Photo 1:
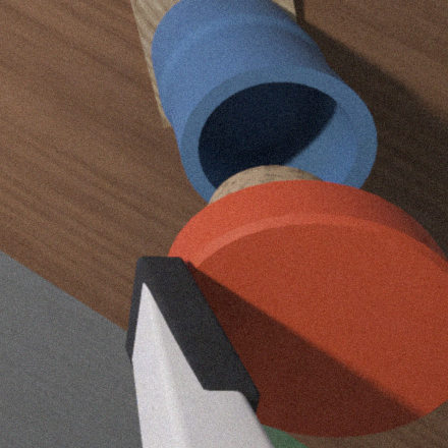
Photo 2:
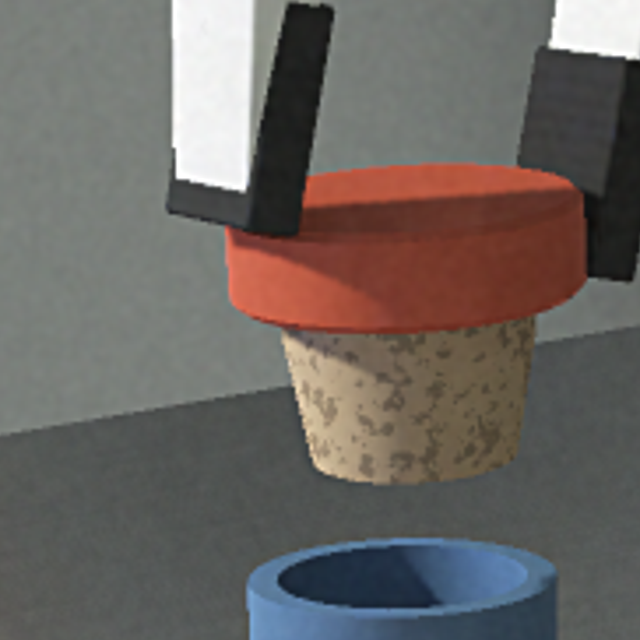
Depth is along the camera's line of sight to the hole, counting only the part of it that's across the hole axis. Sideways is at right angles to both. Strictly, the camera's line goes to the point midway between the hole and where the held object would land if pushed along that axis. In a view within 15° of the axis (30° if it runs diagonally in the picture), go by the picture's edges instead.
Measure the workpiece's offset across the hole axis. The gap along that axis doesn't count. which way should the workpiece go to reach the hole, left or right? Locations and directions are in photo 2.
left

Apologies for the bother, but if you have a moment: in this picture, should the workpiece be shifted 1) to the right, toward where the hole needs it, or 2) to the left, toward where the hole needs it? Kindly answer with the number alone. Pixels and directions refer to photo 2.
2

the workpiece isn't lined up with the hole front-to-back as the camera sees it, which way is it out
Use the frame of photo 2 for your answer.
forward, toward the camera

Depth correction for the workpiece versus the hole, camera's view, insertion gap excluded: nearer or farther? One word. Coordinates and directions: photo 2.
farther

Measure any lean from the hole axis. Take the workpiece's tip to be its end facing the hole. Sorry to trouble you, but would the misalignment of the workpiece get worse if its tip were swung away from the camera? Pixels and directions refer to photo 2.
Yes

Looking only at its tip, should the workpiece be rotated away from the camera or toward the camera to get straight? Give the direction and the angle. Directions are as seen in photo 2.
Toward the camera, 2°

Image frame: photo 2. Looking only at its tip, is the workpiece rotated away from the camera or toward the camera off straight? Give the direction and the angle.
Away from the camera, 2°
